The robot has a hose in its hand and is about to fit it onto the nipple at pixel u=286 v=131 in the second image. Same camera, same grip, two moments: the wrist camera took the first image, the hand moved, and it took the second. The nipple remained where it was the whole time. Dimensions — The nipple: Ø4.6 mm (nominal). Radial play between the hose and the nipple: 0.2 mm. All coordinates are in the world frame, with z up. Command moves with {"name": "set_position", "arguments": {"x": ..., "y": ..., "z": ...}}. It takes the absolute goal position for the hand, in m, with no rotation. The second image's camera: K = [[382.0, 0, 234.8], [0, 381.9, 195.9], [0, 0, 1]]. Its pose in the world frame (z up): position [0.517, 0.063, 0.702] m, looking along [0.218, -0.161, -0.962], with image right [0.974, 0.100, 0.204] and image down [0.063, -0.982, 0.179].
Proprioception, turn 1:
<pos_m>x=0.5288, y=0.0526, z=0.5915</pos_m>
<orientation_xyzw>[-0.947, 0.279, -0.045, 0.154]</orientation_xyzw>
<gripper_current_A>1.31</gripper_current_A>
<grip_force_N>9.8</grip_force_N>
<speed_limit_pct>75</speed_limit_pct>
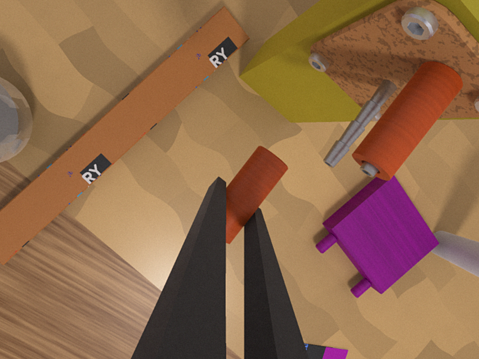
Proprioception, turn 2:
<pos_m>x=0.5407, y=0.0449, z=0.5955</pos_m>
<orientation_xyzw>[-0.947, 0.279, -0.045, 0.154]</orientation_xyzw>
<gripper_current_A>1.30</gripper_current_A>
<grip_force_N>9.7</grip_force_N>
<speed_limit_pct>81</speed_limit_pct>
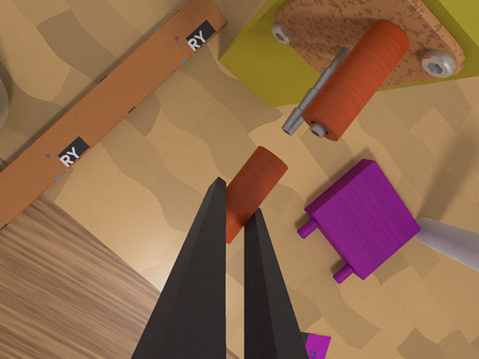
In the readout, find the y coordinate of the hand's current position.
0.0449 m

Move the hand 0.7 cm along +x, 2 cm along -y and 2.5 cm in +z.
{"name": "set_position", "arguments": {"x": 0.5477, "y": 0.0249, "z": 0.6205}}
